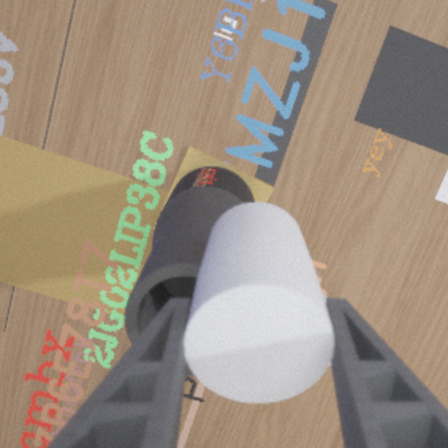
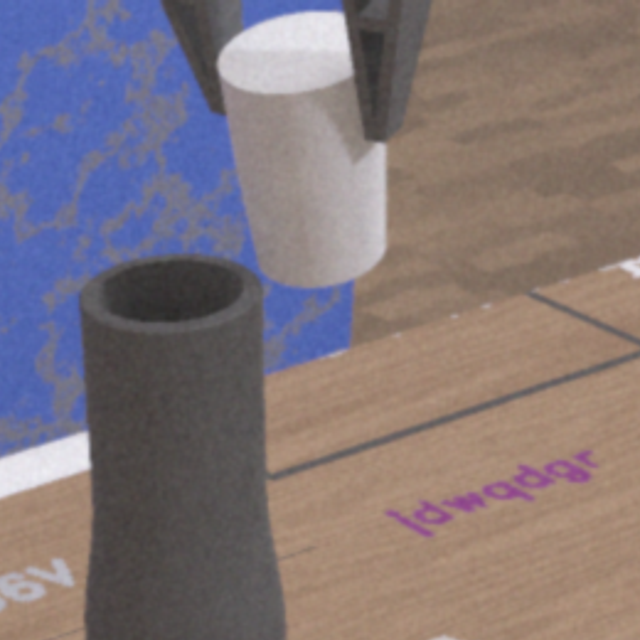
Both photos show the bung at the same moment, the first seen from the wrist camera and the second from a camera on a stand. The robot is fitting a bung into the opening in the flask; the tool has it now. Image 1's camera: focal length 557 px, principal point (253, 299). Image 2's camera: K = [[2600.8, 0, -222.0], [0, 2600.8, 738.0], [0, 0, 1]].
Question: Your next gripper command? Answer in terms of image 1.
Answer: Swing the bung's tail end 10° towards the camera, pivoting on its tip. Shift the bung 0.014 m left and 0.023 m away from the camera. Then slide it straight in.
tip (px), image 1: (256, 245)
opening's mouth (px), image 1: (187, 322)
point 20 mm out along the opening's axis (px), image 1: (178, 362)
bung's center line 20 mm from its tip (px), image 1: (257, 291)
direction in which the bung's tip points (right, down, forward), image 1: [-0.01, -0.55, 0.84]
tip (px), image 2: (321, 252)
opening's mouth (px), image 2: (170, 290)
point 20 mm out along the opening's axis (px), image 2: (165, 183)
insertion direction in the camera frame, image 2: [0.12, 0.82, 0.56]
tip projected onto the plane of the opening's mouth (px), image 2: (321, 262)
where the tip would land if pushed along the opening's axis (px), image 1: (255, 242)
